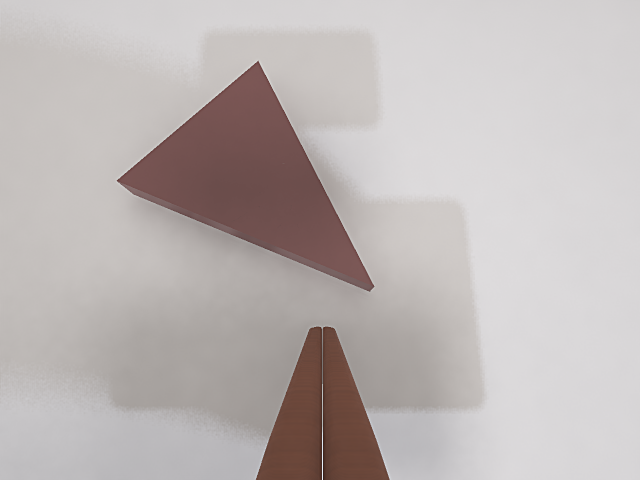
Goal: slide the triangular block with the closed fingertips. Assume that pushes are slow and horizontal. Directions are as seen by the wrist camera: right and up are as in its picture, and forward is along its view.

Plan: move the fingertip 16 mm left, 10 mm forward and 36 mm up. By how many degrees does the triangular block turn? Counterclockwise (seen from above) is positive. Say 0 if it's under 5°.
9

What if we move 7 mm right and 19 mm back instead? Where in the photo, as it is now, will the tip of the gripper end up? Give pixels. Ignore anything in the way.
(347, 347)

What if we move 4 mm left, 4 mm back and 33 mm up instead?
(310, 237)

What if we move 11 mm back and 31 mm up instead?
(322, 243)
